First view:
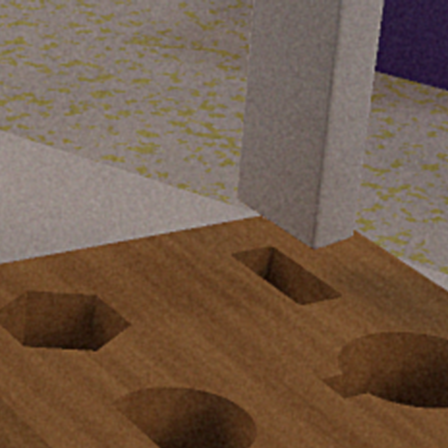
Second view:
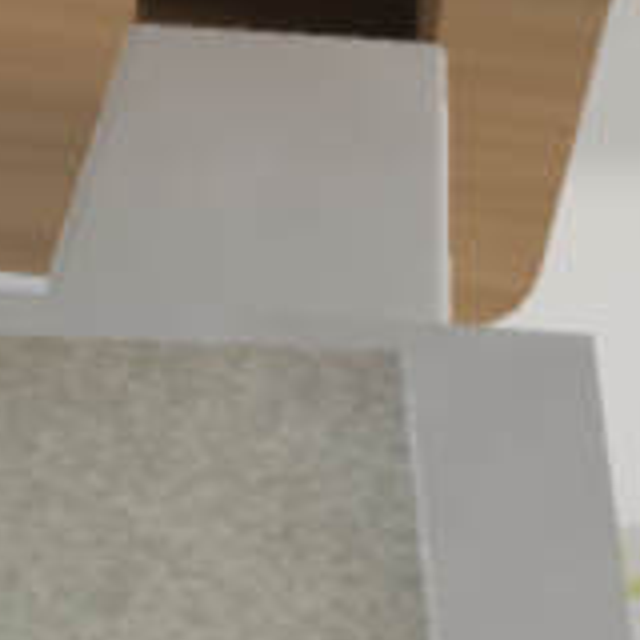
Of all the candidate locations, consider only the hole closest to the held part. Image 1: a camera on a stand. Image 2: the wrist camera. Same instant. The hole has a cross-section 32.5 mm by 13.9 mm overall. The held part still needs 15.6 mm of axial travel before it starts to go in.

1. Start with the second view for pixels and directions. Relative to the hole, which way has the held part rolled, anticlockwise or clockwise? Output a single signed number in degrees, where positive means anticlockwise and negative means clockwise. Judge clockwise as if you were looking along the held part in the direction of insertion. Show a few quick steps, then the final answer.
Across its tip, its midline runs from [138, 84] to [428, 105]
Matched to the hole, that would run from [139, 73] to [426, 116]
So it's rolled about 5° anticlockwise
Answer: 5
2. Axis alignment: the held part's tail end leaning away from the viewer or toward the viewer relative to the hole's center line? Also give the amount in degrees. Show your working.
If it were straight, the held part would be seen about 26° from end-on
It's seen about 21° from end-on
Its tail end leans 26 - 21 = 5° toward the viewer, so its tip points away from the viewer
Answer: Toward, 5°
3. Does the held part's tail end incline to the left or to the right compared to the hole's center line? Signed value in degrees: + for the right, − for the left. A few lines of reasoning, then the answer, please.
Tip at [282, 95]
30 mm back along its center line: [264, 217]
If it were straight, that would be at [277, 244]
The difference has a component of 13.8 px to the left
At about 10.95 px/mm, that's 13.8 / 10.95 = 1.3 mm
Its tail end leans asin(1.3 / 30) = 2° that way, so its tip points to the right
Answer: -2
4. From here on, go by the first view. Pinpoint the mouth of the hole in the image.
[285, 274]
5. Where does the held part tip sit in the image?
[293, 219]
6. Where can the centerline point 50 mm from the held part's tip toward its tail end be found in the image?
[313, 34]
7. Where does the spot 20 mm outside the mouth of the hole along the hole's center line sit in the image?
[296, 203]
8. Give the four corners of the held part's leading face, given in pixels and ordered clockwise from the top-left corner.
[240, 201], [273, 190], [348, 238], [313, 250]
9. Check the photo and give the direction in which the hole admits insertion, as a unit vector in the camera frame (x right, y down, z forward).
[-0.05, 0.83, 0.55]
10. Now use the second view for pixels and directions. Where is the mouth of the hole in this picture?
[284, 29]
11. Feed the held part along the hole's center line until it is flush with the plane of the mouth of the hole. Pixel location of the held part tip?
[285, 28]
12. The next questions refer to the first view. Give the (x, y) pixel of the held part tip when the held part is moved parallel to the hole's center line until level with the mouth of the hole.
[285, 274]
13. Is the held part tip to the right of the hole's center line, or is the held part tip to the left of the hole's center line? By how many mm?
Left, 0.1 mm
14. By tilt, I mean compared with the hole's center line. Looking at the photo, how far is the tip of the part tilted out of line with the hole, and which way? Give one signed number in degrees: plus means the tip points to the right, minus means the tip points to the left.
2°
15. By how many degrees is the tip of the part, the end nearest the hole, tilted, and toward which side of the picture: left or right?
2° to the right
